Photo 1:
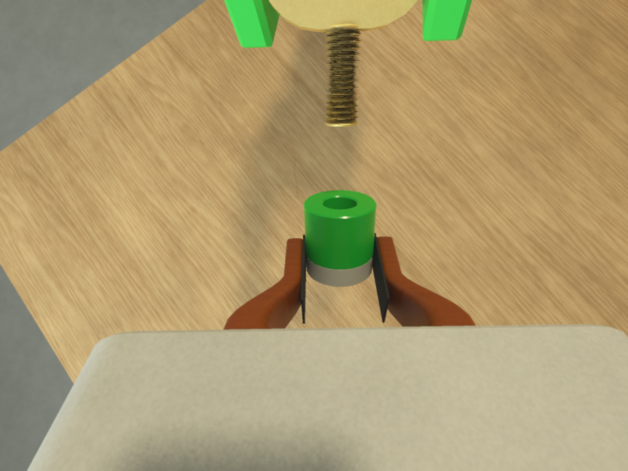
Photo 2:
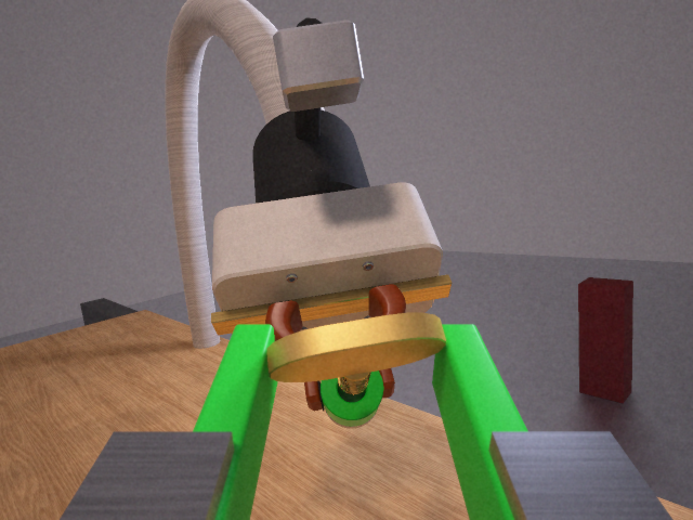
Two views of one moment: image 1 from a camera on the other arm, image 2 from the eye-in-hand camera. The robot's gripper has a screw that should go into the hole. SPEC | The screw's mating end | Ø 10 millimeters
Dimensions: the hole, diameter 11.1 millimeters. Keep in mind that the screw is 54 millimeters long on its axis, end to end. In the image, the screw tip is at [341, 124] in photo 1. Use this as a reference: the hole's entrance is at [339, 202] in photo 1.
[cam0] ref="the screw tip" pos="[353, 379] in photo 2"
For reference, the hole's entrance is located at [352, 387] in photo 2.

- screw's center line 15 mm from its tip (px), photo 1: [342, 68]
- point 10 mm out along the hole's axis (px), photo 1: [340, 172]
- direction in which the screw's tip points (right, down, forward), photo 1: [0.02, 0.90, 0.44]
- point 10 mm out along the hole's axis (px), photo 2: [352, 381]
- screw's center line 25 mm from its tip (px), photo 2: [355, 362]
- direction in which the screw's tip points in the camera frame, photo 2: [0.00, 0.41, 0.91]
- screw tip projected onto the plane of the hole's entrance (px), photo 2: [352, 393]
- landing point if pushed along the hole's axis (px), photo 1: [340, 199]
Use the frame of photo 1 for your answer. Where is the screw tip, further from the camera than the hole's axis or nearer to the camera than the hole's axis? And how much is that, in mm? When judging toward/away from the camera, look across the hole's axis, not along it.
2 mm further
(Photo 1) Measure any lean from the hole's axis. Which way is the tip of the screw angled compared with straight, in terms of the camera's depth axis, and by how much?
Toward the camera, 2°
